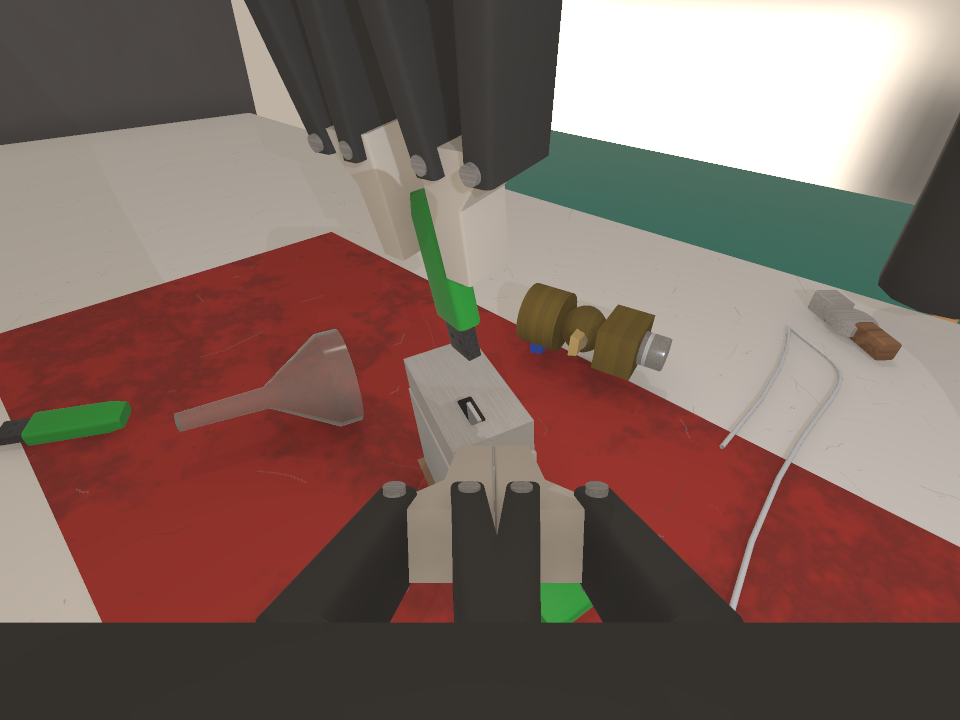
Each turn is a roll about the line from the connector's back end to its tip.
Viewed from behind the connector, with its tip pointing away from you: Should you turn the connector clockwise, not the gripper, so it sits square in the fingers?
No
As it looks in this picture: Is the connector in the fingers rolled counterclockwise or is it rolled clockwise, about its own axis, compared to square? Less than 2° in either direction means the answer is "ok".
Clockwise
